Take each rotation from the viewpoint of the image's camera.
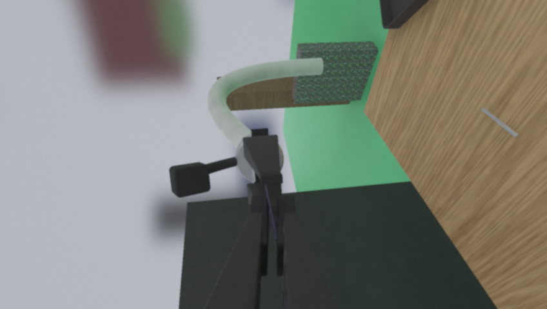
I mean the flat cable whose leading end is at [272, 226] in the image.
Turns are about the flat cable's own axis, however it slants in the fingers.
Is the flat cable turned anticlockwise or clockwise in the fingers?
anticlockwise
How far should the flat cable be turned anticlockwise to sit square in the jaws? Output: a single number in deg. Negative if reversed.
-13
